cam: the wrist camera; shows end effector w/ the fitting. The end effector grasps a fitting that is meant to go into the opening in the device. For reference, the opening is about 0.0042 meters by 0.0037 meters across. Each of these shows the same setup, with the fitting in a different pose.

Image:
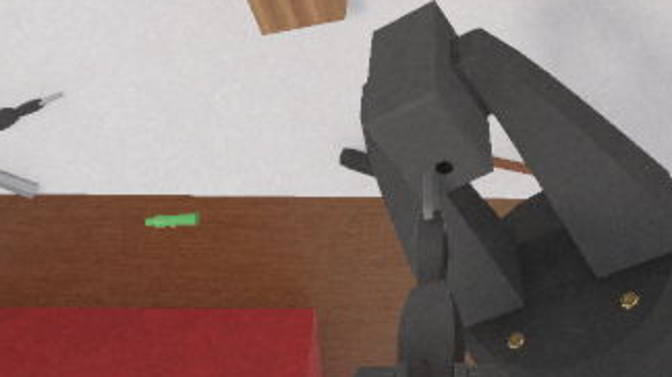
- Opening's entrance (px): [444, 168]
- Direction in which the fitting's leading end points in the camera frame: [-0.01, -0.62, 0.78]
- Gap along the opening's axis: 0.2 mm

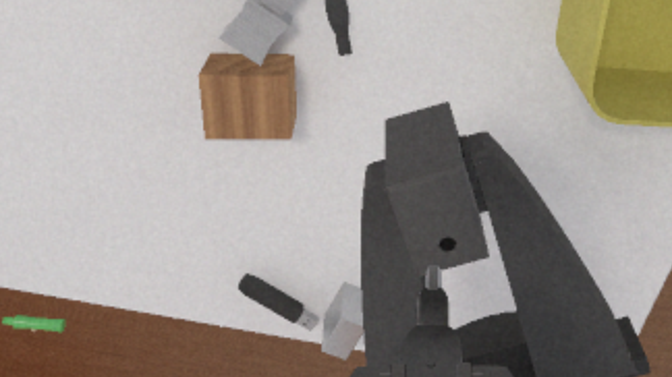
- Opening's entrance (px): [447, 244]
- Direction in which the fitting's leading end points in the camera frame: [0.00, -0.20, 0.98]
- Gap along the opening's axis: 2.0 mm

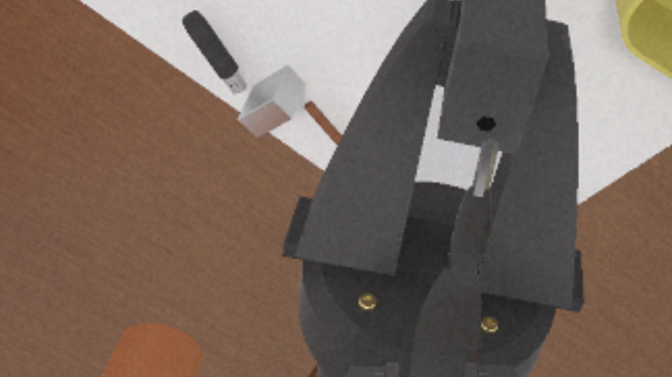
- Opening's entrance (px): [486, 124]
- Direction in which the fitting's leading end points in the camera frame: [0.21, -0.75, 0.63]
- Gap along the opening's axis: 3.1 mm

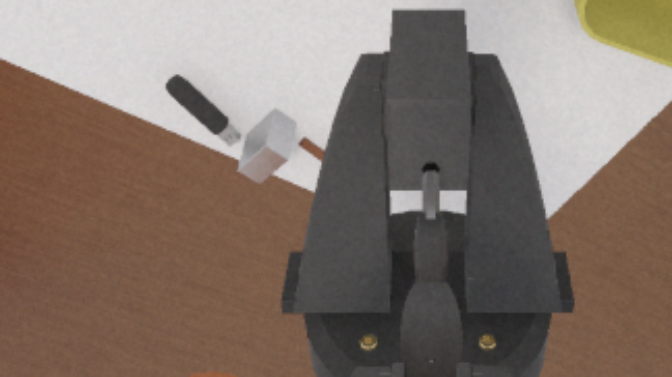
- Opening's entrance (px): [430, 169]
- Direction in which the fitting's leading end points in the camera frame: [-0.01, -0.62, 0.78]
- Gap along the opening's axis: 2.0 mm

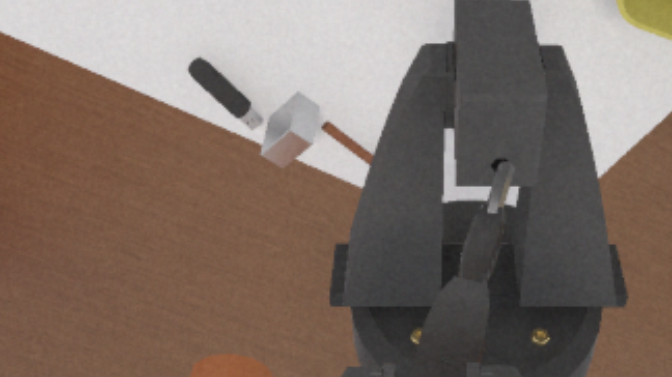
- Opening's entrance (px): [500, 165]
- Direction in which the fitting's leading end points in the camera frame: [0.27, -0.66, 0.70]
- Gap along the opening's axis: 0.6 mm

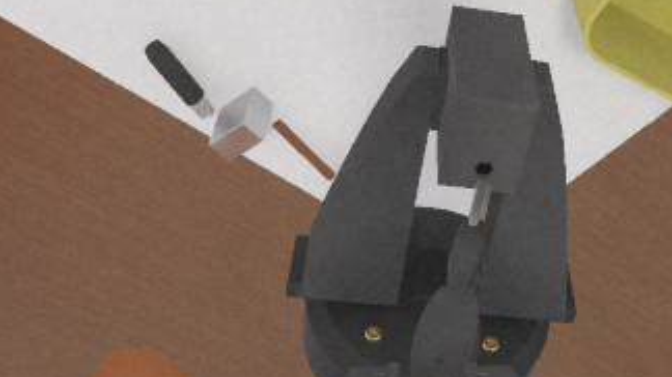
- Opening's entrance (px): [484, 169]
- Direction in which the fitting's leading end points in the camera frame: [0.19, -0.58, 0.79]
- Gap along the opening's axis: 3.9 mm

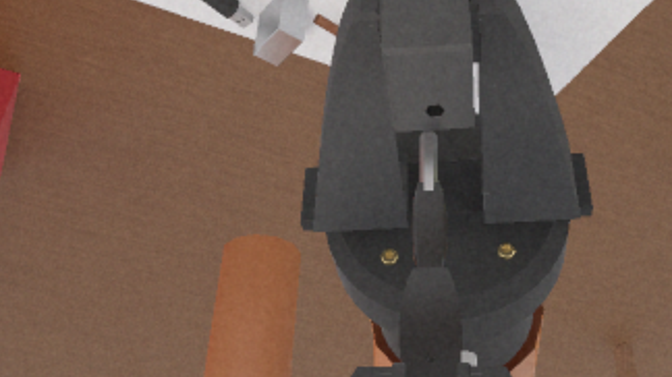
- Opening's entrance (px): [434, 111]
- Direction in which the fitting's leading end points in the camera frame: [-0.02, -0.78, 0.62]
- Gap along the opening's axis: 5.8 mm
